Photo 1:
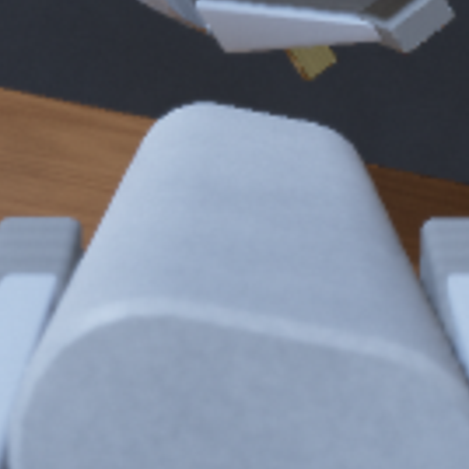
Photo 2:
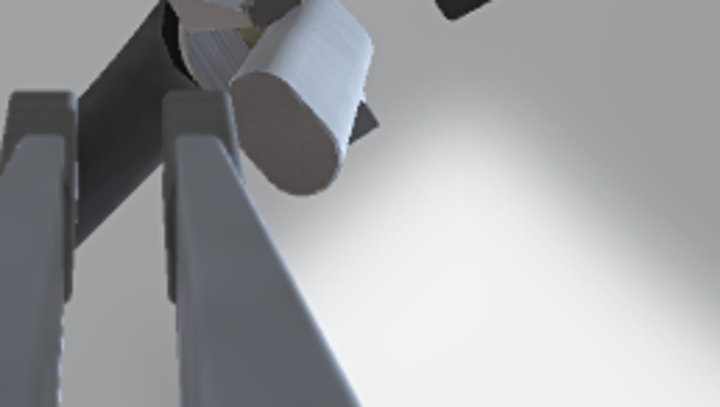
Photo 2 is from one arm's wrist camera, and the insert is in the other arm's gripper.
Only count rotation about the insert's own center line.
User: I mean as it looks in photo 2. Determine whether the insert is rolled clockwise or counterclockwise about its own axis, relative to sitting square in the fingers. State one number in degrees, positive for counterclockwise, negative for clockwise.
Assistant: +11
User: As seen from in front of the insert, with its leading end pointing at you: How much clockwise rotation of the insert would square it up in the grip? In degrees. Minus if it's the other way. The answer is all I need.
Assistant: +11
